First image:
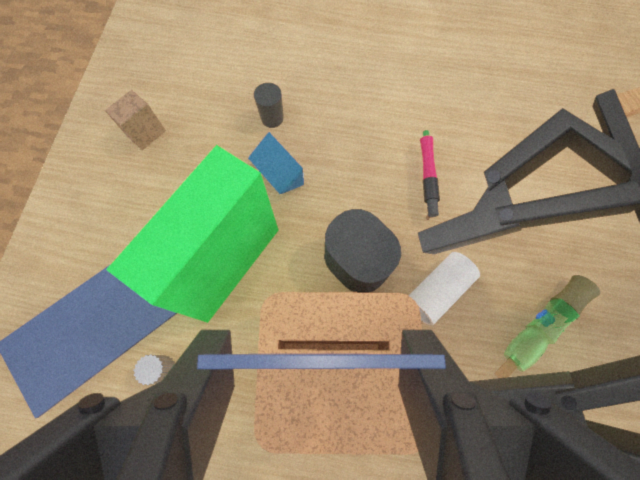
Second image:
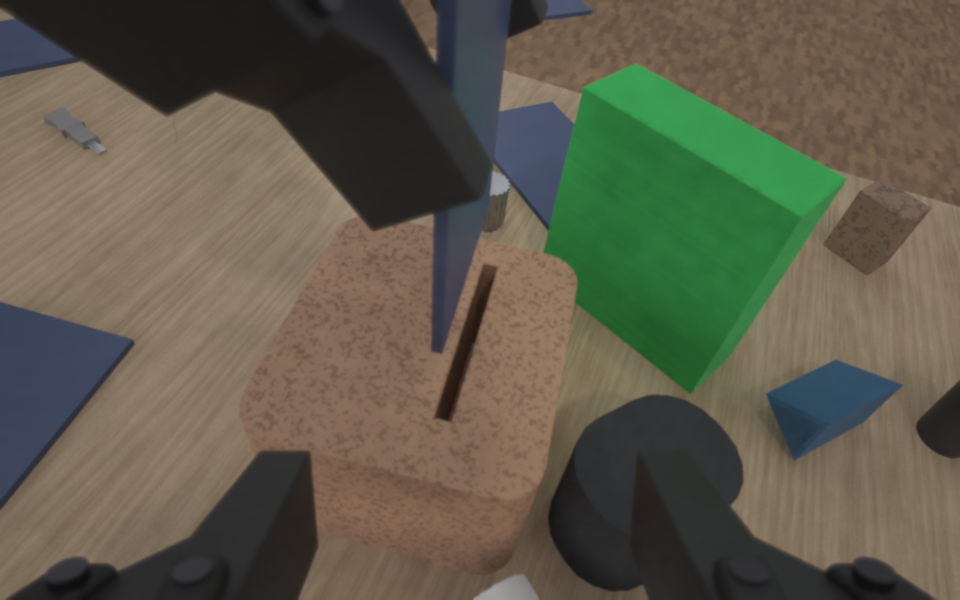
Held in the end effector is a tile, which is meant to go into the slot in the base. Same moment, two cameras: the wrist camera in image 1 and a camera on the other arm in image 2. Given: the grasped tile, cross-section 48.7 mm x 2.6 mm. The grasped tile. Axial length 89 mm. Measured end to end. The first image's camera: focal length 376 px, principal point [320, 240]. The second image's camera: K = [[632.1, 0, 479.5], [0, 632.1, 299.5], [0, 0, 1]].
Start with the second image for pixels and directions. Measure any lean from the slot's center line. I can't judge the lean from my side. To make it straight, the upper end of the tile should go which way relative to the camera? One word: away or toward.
away

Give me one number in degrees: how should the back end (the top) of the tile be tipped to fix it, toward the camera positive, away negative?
-3°

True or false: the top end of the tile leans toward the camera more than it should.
True

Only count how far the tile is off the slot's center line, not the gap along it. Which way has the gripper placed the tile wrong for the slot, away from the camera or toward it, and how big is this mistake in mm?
Away from the camera, 11.4 mm.

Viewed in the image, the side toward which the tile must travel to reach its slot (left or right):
Right

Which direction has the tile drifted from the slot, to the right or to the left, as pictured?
It has drifted to the left.

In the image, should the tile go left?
No
